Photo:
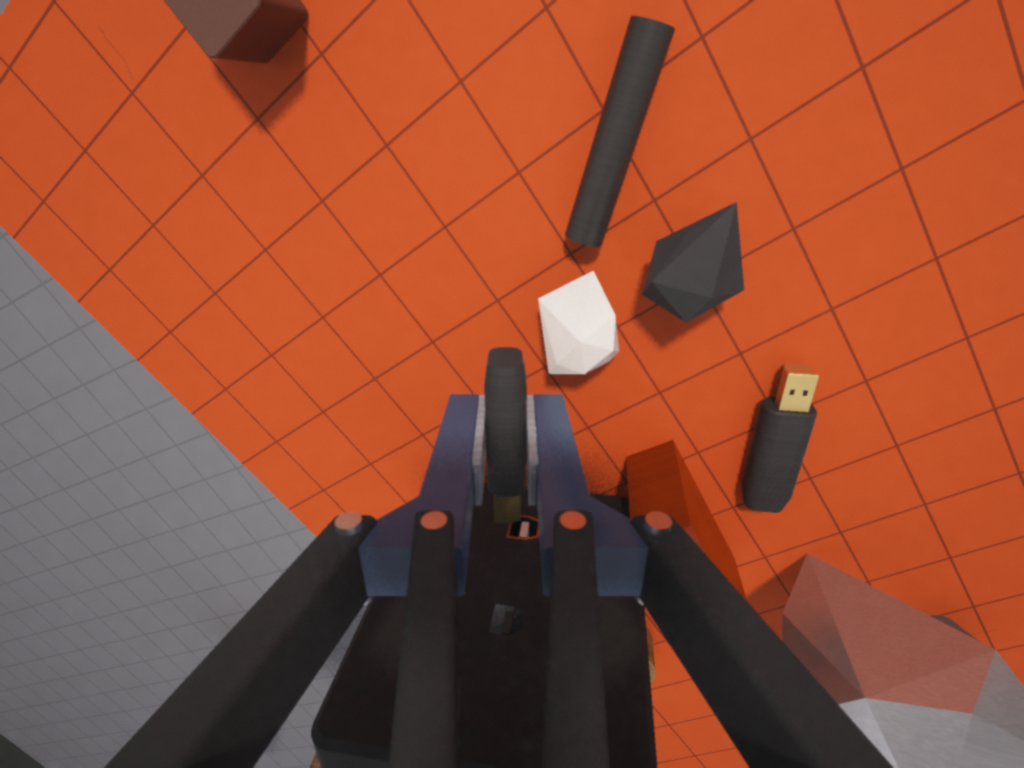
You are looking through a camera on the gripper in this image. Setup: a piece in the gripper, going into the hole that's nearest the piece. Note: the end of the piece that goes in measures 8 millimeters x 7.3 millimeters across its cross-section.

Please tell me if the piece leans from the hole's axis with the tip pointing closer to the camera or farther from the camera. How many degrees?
1° farther
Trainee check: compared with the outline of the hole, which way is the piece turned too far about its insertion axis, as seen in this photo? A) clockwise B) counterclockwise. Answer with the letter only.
B
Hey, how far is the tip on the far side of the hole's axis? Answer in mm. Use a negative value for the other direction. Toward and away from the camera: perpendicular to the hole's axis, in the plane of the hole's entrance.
-6.3
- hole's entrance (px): (524, 527)
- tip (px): (507, 513)
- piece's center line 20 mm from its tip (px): (506, 456)
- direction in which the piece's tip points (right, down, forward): [0.01, 0.88, 0.48]
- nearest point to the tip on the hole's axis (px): (524, 499)
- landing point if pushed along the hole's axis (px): (507, 542)
